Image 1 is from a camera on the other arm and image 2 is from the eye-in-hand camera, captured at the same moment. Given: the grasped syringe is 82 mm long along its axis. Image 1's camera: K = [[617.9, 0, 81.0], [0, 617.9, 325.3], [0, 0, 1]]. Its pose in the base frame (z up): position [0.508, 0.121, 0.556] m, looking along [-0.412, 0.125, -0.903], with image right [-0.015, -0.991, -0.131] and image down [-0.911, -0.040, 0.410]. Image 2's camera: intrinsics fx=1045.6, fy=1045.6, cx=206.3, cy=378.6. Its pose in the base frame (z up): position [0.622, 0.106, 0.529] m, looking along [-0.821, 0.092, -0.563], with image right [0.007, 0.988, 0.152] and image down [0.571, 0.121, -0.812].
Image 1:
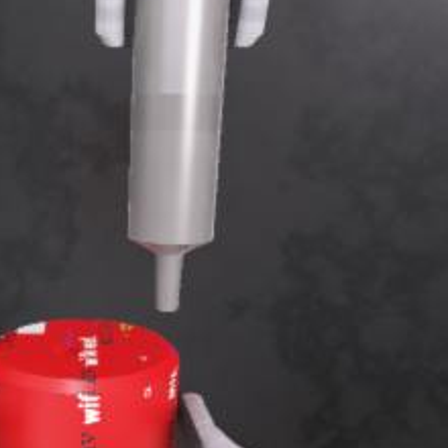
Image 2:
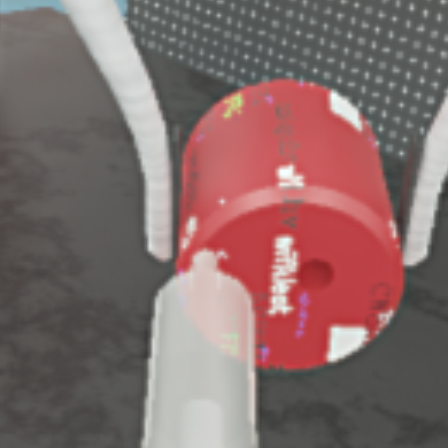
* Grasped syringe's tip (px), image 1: (166, 308)
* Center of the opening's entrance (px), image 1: (61, 351)
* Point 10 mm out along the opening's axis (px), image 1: (61, 307)
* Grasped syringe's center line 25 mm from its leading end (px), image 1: (172, 177)
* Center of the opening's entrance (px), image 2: (314, 275)
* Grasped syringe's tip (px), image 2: (205, 260)
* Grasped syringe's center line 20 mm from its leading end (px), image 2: (203, 333)
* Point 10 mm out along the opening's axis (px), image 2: (318, 307)
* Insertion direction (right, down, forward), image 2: [0.01, -0.66, 0.75]
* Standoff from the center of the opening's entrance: 13.3 mm
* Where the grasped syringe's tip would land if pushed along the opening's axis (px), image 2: (205, 219)
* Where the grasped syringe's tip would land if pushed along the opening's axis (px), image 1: (163, 371)
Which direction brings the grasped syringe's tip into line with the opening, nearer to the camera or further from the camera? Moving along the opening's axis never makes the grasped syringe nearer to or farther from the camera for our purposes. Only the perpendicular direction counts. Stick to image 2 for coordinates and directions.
Further
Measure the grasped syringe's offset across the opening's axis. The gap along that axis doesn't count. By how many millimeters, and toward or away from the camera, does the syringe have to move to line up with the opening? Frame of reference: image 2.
14.0 mm away from the camera.
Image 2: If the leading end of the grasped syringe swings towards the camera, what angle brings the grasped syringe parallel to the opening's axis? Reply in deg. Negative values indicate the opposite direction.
0
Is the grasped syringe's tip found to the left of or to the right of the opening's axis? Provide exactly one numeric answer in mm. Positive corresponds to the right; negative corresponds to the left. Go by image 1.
21.6
